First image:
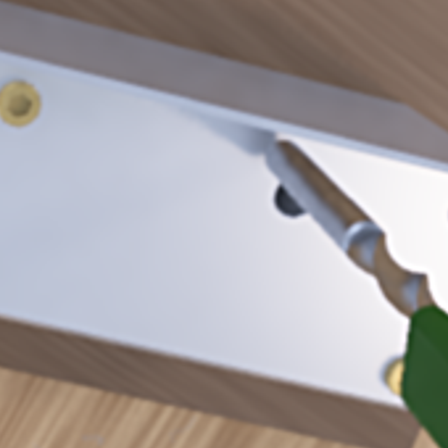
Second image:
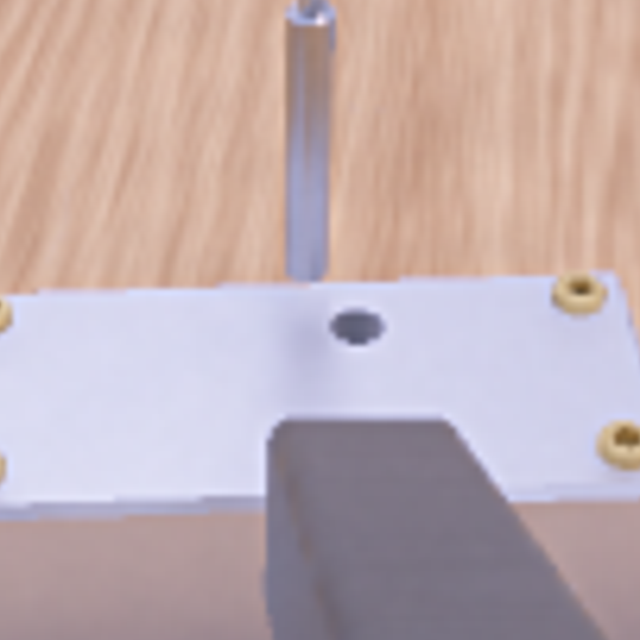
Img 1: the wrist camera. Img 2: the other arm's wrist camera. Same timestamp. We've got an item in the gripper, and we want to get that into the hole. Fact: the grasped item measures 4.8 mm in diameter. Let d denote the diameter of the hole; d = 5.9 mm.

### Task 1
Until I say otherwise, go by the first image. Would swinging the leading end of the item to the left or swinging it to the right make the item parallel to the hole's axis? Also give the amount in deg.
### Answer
Left, 1°
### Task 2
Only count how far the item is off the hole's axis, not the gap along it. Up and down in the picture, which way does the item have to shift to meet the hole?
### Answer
Down
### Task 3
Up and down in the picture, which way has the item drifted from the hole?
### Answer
Up
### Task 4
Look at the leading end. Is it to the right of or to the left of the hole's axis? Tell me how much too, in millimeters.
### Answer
Left, 3.6 mm
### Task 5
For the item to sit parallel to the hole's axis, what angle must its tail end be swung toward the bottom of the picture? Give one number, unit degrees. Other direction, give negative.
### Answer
0
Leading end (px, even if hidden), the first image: [281, 156]
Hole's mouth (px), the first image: [296, 196]
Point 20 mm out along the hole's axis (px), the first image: [345, 248]
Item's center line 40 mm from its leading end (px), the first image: [389, 268]
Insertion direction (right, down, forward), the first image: [-0.03, -0.39, 0.92]
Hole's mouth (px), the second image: [357, 326]
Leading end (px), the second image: [305, 272]
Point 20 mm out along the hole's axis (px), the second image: [365, 171]
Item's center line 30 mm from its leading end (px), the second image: [310, 32]
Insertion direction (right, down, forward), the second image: [0.02, 0.78, 0.63]
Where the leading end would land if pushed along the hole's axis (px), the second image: [305, 296]
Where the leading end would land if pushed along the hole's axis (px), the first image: [274, 149]
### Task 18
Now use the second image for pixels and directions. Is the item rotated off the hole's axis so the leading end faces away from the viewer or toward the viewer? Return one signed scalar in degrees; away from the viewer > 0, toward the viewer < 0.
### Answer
0
